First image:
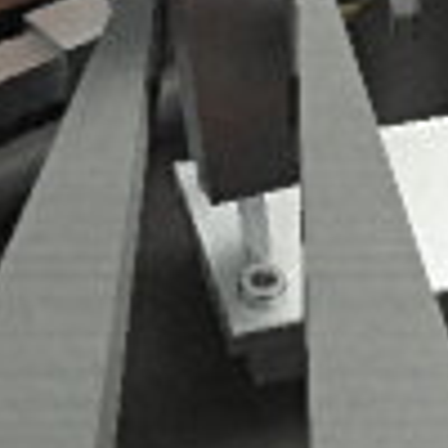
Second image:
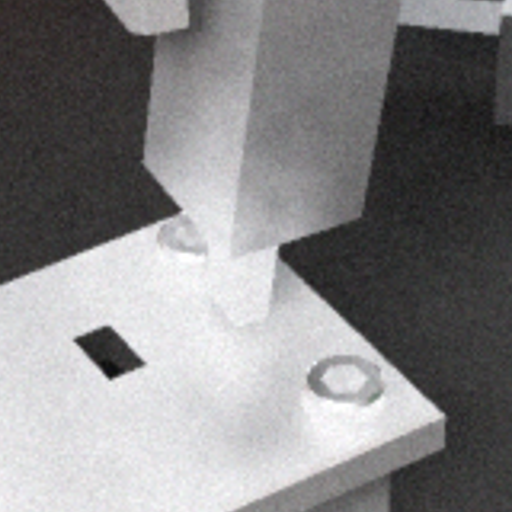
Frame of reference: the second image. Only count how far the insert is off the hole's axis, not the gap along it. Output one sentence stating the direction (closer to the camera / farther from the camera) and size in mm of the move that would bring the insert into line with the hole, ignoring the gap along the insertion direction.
Move it 5 mm closer to the camera.
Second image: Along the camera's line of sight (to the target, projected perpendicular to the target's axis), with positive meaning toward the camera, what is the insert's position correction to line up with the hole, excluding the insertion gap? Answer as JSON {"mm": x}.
{"mm": 5}
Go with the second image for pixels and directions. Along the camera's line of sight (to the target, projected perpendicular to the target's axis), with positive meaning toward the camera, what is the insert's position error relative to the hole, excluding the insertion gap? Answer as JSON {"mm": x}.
{"mm": -5}
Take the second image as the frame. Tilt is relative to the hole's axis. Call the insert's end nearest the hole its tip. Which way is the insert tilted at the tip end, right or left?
Left
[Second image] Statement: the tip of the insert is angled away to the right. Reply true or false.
false
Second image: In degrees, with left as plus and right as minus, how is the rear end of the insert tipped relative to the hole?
-7°
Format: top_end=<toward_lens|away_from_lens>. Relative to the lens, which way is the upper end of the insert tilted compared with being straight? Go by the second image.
top_end=toward_lens
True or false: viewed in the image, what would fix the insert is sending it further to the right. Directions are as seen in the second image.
False
